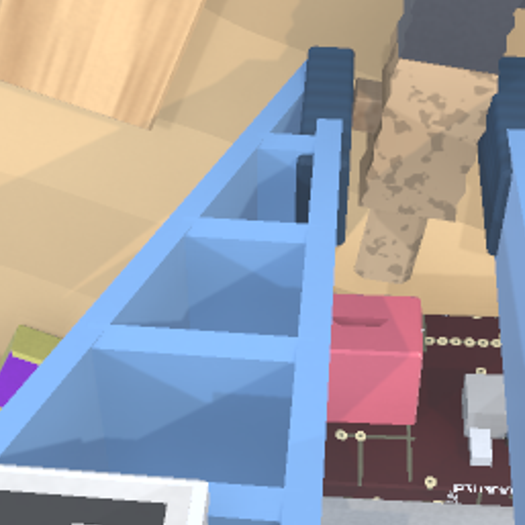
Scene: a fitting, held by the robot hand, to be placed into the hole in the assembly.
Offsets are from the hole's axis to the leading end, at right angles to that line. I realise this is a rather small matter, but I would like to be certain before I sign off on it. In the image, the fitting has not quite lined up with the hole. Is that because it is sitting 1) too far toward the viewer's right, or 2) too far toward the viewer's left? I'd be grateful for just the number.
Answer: 1
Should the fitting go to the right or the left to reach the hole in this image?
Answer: The left
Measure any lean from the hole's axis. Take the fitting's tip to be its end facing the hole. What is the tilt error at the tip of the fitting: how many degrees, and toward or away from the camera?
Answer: 6° toward the camera
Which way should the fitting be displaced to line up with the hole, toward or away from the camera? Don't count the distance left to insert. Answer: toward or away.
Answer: toward
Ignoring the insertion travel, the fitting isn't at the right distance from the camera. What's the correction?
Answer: Bring it closer to the camera.
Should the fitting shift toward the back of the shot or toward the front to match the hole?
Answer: Toward the front
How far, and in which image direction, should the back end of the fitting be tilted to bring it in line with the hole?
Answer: 9° to the left
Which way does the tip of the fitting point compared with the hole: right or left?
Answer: Left
